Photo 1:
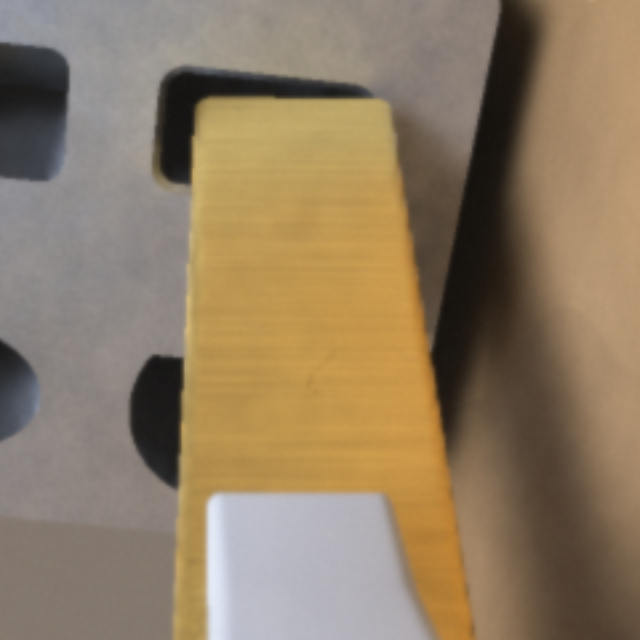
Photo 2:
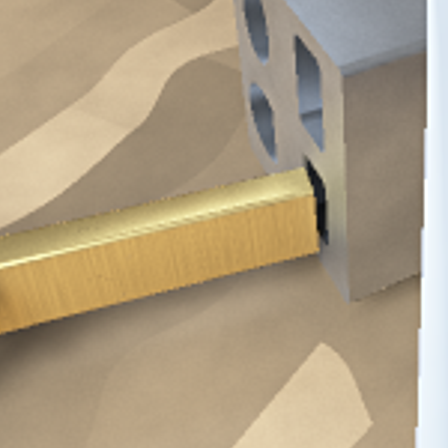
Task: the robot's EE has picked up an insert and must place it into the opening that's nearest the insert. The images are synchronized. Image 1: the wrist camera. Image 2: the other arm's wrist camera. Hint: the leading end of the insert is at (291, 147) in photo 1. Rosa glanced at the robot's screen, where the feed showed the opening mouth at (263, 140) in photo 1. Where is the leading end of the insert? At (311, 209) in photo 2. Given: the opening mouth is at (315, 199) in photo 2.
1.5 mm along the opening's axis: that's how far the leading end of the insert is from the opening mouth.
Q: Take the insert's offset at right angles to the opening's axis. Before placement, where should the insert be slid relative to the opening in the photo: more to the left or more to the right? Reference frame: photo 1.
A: It should be slid more to the left.
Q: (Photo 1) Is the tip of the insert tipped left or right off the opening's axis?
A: right
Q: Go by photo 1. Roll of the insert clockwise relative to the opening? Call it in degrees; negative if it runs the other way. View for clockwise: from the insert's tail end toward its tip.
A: -6
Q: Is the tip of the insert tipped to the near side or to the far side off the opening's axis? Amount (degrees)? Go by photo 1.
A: near side, 10°
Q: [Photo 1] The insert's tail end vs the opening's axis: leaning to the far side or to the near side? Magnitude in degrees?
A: far side, 10°
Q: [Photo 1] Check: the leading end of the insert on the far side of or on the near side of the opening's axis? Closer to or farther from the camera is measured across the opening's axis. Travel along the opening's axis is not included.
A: far side
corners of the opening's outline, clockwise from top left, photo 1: (168, 71), (372, 94), (354, 205), (157, 184)
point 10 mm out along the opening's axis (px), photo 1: (266, 163)
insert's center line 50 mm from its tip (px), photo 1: (304, 372)
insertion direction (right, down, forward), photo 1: [0.00, -0.54, 0.84]
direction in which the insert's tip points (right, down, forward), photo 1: [0.02, -0.68, 0.73]
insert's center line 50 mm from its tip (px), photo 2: (137, 251)
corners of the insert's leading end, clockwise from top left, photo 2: (303, 164), (313, 191), (319, 254), (308, 226)
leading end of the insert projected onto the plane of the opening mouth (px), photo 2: (315, 207)
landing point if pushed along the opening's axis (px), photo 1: (291, 143)
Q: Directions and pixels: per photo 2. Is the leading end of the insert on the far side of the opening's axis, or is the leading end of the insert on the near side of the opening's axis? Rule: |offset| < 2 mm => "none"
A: far side
